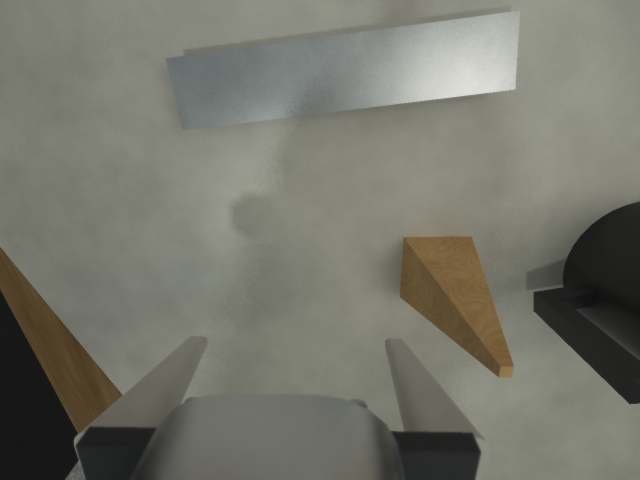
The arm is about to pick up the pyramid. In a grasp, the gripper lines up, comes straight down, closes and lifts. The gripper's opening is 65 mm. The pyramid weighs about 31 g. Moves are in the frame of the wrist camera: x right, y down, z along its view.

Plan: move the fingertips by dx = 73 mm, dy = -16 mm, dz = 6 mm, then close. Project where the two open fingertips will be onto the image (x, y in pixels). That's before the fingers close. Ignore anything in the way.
(403, 294) and (574, 296)

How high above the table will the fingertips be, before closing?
73 mm

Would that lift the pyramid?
No.

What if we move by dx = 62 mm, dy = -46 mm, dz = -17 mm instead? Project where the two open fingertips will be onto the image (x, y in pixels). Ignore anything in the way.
(384, 212) and (589, 214)

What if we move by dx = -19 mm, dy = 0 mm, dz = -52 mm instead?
(48, 407) and (342, 412)

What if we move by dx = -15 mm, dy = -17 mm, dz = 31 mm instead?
(194, 284) and (338, 285)

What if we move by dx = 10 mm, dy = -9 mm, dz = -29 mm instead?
(209, 340) and (438, 343)
